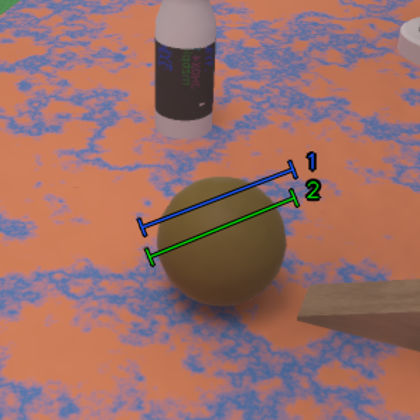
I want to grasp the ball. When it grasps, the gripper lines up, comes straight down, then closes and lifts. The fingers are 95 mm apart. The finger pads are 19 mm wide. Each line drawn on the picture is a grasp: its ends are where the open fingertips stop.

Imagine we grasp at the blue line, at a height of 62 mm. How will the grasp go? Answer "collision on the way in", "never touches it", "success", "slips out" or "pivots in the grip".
slips out
